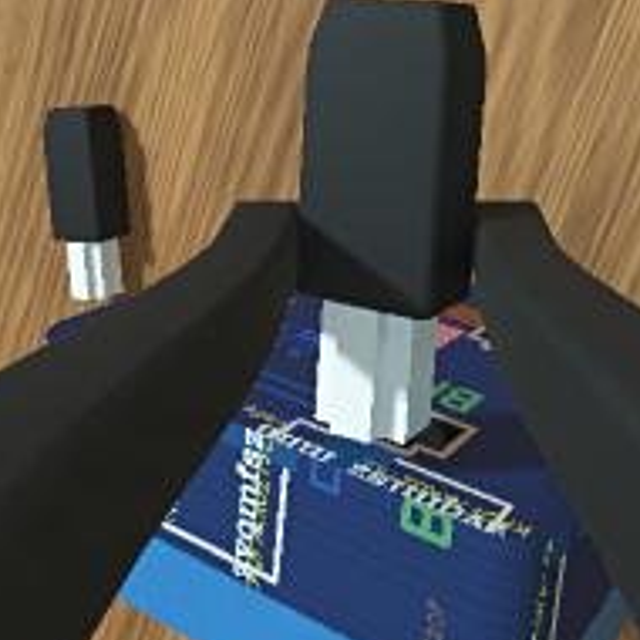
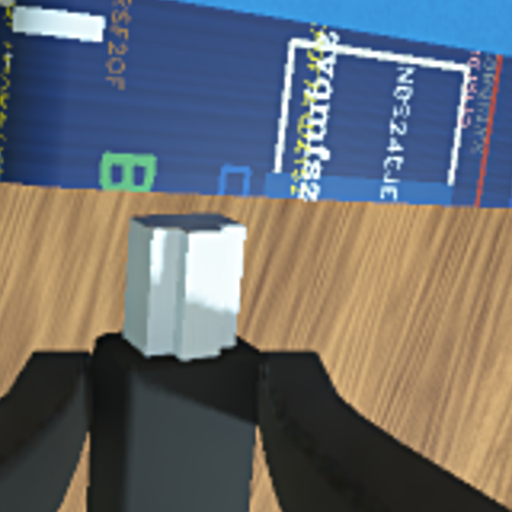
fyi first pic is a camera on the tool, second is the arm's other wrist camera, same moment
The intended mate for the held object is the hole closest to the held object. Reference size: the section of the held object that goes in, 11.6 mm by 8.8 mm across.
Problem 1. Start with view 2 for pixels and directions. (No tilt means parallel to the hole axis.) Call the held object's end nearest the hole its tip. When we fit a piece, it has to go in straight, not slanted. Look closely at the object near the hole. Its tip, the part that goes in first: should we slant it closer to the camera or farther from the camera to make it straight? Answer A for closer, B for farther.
B

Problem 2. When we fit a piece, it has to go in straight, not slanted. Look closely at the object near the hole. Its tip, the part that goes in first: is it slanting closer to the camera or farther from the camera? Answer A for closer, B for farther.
A

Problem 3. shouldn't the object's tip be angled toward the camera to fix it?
no

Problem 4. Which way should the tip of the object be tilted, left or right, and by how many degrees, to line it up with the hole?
Right, 2 degrees

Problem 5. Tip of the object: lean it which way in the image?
Right

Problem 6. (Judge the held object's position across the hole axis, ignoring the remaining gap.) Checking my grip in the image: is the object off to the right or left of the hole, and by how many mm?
Right, 5 mm

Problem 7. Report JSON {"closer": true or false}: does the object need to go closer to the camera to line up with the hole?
{"closer": false}

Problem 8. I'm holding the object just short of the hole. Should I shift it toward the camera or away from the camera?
I should shift it away from the camera.

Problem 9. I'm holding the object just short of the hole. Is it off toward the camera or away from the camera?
It's off toward the camera.
